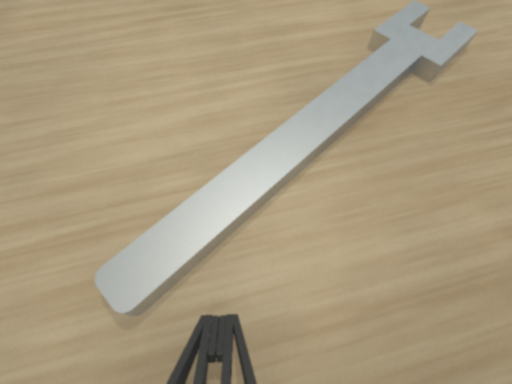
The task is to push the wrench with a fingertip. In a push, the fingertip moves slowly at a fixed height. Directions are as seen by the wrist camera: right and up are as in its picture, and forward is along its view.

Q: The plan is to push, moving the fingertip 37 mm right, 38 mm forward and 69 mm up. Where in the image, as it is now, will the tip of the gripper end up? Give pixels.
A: [311, 132]

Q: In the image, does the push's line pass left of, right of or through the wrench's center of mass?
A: Left of it

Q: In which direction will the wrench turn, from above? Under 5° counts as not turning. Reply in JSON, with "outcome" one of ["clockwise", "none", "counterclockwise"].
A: {"outcome": "clockwise"}
